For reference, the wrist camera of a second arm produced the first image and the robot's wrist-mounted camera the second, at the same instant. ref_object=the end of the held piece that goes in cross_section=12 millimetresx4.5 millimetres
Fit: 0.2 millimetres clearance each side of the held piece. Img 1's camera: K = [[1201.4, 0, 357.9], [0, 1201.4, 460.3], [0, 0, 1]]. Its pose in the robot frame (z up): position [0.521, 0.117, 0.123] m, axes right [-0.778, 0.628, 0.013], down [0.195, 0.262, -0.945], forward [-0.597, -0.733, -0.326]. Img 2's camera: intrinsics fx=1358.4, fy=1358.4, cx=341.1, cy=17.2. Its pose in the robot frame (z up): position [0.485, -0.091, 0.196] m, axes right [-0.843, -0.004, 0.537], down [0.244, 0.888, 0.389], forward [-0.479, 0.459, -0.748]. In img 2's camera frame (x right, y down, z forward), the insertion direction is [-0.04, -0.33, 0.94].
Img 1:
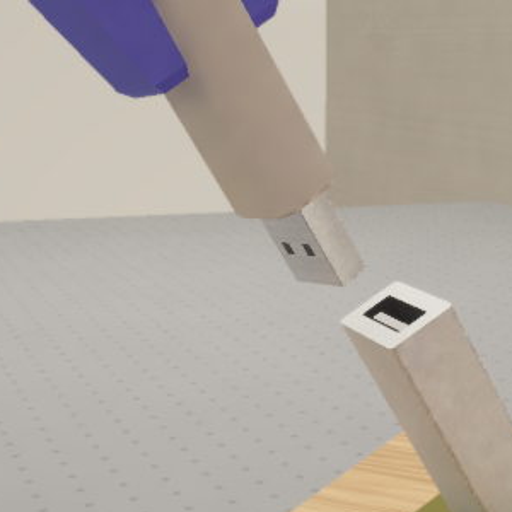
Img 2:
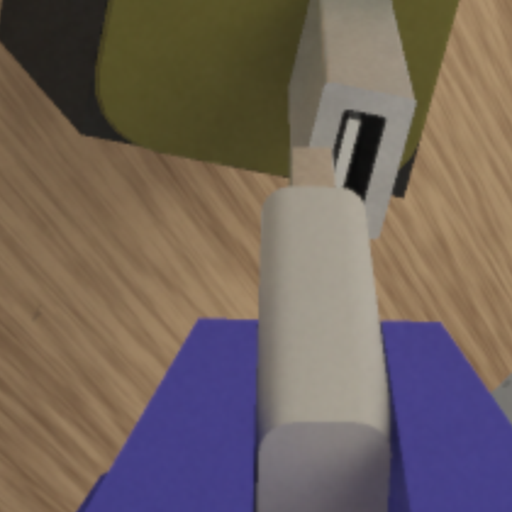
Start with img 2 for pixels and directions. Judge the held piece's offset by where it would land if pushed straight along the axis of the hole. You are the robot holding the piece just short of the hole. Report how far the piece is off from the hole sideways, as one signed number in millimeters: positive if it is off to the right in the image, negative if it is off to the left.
-5.0 mm

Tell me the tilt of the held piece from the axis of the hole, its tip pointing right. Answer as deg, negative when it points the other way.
0

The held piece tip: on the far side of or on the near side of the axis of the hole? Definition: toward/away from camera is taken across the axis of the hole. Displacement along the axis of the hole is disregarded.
near side

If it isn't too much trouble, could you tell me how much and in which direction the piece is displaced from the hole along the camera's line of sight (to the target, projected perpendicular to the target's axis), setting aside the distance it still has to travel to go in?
1.0 mm toward the camera

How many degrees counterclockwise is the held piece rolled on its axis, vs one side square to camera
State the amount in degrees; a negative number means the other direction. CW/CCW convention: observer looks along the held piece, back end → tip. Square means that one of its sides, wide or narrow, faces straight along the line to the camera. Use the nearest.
-4

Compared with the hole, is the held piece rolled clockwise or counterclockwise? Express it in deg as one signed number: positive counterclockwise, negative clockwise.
+11

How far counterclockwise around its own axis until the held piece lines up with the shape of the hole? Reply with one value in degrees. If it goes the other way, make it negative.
-11
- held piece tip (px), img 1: [331, 275]
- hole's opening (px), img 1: [393, 313]
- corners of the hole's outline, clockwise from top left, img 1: [361, 314], [389, 294], [427, 312], [398, 333]
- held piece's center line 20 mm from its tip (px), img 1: [255, 143]
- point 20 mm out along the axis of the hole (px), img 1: [324, 188]
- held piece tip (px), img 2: [309, 198]
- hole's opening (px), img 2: [352, 162]
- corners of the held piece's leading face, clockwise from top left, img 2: [289, 146], [332, 146], [328, 249], [286, 248]
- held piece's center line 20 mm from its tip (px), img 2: [313, 298]
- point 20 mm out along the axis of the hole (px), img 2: [362, 249]
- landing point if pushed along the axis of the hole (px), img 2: [307, 158]
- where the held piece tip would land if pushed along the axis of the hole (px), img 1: [365, 335]

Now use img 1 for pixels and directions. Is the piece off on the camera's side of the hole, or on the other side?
the camera's side

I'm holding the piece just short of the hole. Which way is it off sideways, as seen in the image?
Left.

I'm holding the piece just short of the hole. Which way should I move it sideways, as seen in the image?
Right.
